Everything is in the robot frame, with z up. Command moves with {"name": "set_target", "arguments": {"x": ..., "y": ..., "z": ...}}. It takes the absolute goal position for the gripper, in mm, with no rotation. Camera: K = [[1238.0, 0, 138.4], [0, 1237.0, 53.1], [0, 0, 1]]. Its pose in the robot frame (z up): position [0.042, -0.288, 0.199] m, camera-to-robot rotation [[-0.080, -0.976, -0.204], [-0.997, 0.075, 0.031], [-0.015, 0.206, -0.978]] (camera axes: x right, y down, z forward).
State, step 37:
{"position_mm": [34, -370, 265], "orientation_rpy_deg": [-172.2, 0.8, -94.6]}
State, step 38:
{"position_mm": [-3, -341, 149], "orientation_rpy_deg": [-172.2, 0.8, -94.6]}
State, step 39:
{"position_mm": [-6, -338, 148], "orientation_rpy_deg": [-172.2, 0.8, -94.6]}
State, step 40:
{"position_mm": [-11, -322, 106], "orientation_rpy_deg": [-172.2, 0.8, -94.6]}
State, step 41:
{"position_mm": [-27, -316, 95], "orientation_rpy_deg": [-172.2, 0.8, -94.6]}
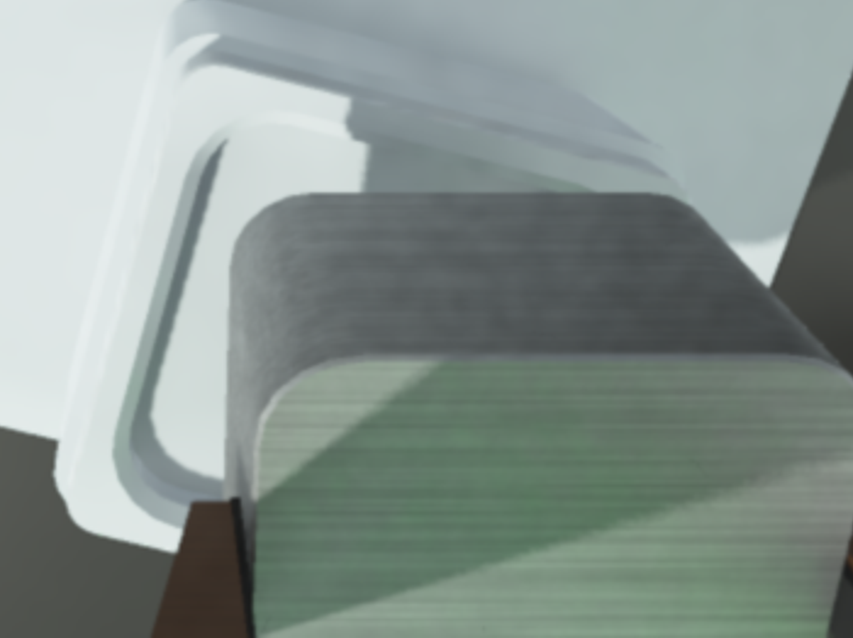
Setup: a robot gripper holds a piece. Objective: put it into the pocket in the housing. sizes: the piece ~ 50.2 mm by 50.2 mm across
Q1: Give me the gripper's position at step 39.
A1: [-6, -338, 148]
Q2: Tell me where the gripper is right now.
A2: [-27, -316, 95]
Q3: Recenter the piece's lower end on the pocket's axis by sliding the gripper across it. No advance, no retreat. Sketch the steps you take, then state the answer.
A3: Now at [-27, -316, 95]
Move by [-2, 7, 0]
x: -27 - 2 = -29
y: -316 + 7 = -309
z: 95 + 0 = 95
So: {"name": "set_target", "arguments": {"x": -29, "y": -309, "z": 95}}
